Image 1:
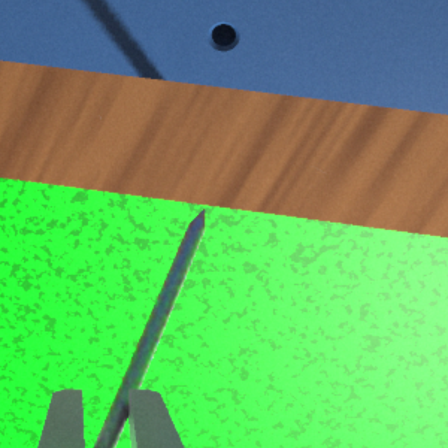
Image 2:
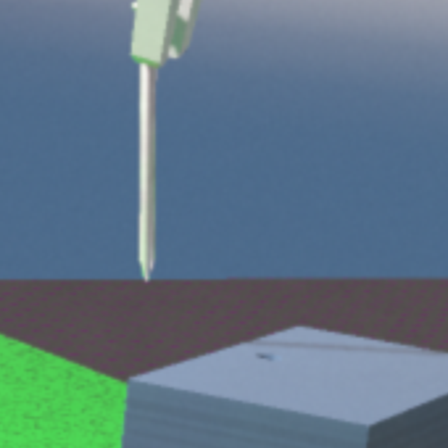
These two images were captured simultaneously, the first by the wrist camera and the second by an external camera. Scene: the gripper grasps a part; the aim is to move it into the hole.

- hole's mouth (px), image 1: [223, 36]
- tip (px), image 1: [204, 210]
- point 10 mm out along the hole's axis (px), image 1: [220, 62]
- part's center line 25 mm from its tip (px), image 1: [160, 314]
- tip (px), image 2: [147, 281]
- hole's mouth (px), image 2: [269, 356]
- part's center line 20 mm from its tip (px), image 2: [147, 181]
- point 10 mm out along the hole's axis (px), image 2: [275, 306]
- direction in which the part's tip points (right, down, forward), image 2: [-0.01, 1.00, 0.00]
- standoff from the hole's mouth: 10.6 mm
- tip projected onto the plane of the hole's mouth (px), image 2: [141, 333]
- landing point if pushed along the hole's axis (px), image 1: [208, 178]

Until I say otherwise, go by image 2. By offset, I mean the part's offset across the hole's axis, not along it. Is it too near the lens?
No

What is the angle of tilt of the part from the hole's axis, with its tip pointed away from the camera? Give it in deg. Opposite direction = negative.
-14

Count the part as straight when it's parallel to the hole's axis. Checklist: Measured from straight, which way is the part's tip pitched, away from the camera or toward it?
The tip is pitched 14° toward the camera.

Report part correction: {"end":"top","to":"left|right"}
{"end":"top","to":"right"}

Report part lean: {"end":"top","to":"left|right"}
{"end":"top","to":"left"}
